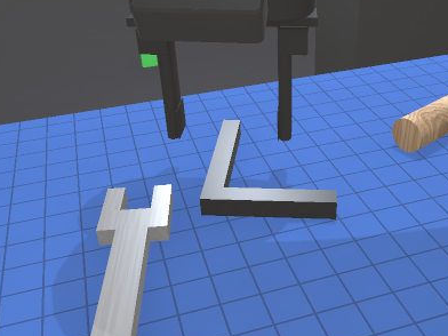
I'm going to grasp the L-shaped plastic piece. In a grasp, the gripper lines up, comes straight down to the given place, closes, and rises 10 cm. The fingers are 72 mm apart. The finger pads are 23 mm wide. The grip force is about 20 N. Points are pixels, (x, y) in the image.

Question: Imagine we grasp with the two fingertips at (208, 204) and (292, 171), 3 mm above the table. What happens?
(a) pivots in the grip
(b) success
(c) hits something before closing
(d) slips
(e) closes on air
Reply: c
